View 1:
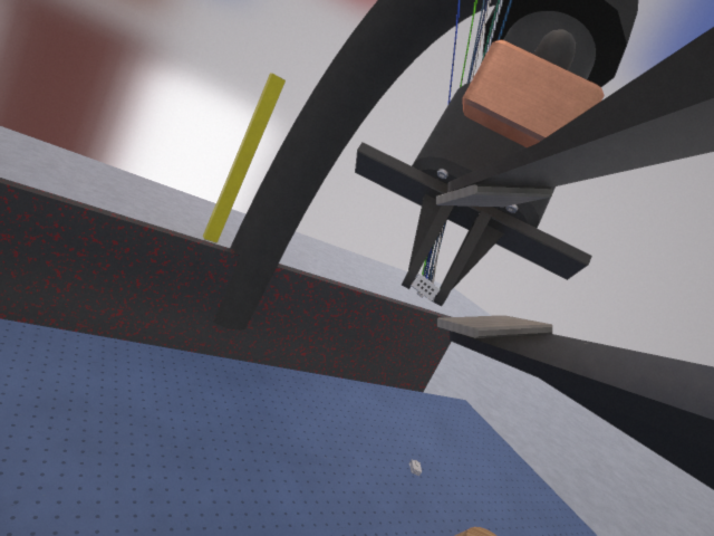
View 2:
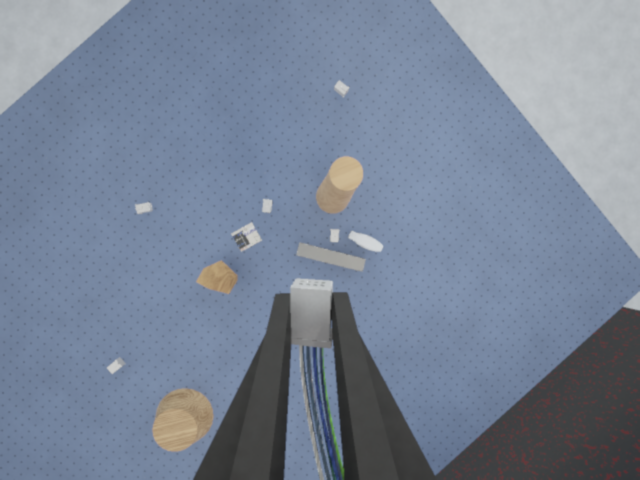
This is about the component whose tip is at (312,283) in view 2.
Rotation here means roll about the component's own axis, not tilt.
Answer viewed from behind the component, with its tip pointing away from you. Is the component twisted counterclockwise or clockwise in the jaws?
counterclockwise
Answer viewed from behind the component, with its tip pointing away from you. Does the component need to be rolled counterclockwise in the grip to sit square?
no
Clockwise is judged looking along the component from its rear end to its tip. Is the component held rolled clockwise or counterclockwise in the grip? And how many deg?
9 degrees counterclockwise
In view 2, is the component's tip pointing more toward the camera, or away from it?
toward
